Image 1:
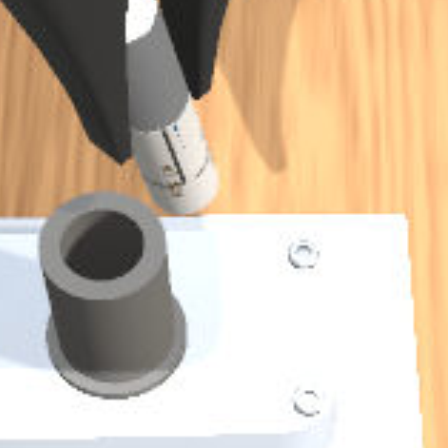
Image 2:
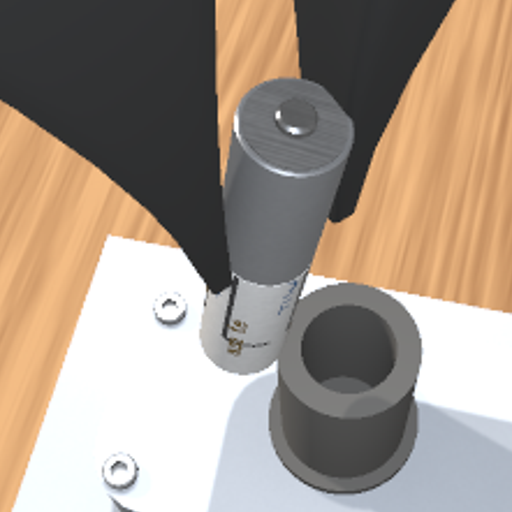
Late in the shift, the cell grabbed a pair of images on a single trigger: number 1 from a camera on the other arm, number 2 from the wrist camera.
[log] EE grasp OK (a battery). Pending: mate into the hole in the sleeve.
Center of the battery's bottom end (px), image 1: [184, 185]
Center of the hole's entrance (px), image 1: [102, 244]
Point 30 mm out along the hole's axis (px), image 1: [83, 128]
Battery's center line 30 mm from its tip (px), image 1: [140, 72]
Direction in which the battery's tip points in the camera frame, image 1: [0.08, 0.39, 0.92]
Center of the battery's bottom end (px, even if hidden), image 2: [241, 336]
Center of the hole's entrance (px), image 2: [349, 348]
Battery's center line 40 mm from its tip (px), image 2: [288, 149]
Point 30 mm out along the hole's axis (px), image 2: [357, 238]
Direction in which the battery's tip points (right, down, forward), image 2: [-0.16, 0.46, 0.87]
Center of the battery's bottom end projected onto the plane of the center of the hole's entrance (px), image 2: [246, 363]
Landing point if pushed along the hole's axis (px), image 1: [186, 216]
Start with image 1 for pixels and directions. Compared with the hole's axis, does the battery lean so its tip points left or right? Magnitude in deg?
Right, 9°
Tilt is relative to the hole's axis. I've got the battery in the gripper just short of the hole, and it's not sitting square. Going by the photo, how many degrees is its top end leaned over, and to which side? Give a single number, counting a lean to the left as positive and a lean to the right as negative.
9°
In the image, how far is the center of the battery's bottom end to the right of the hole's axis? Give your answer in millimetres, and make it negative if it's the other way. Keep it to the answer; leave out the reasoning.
13.2
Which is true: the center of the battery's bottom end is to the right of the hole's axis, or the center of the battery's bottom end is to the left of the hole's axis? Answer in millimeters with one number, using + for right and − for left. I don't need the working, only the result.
13.2
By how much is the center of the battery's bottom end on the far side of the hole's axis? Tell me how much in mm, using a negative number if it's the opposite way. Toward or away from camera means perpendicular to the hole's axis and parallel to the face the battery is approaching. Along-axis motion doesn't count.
3.5
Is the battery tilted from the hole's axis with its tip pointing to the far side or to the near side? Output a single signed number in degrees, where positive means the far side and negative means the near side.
3
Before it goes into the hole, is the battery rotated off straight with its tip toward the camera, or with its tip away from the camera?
It's rotated with its tip away from the camera.
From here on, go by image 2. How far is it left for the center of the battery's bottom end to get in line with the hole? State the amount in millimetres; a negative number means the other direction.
-13.5
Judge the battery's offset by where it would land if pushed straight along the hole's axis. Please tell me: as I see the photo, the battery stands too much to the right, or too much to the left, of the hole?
Too much to the left
